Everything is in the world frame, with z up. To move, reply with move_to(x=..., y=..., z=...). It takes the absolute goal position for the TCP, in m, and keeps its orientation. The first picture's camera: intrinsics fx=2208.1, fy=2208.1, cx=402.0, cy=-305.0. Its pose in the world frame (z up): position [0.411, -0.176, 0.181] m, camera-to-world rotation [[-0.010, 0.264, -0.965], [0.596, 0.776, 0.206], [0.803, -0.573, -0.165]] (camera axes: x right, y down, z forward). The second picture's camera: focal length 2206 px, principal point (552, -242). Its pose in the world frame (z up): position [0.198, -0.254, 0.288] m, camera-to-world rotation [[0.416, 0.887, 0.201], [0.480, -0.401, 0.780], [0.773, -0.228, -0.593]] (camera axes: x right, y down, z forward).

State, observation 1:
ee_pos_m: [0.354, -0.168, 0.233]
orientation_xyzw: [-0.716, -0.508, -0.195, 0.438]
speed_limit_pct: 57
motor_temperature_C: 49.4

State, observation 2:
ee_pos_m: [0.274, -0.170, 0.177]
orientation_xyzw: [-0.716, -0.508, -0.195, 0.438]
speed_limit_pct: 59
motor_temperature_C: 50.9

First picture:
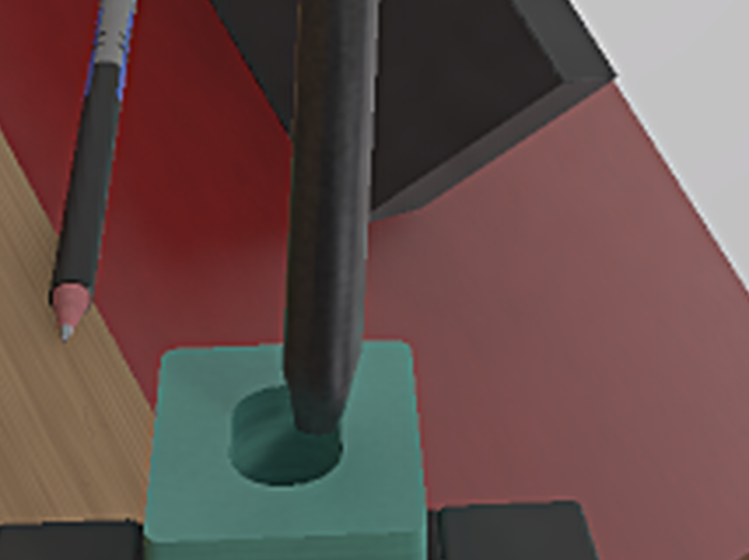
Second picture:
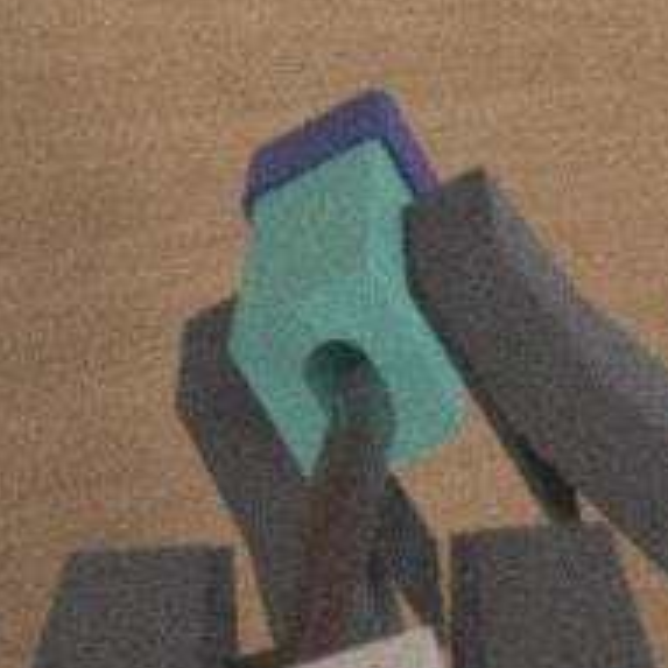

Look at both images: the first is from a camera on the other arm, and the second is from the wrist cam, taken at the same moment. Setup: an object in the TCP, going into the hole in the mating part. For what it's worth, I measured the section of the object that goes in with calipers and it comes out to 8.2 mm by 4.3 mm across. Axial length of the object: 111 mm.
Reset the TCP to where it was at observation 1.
move_to(x=0.354, y=-0.168, z=0.233)
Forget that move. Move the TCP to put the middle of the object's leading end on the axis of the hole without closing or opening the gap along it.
move_to(x=0.273, y=-0.171, z=0.175)
